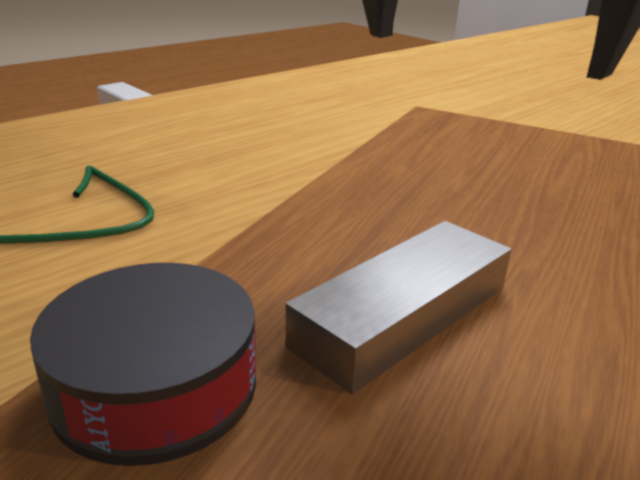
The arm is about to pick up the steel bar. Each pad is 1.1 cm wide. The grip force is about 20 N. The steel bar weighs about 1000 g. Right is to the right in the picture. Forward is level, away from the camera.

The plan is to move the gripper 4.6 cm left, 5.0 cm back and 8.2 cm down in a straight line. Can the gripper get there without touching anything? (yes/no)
yes
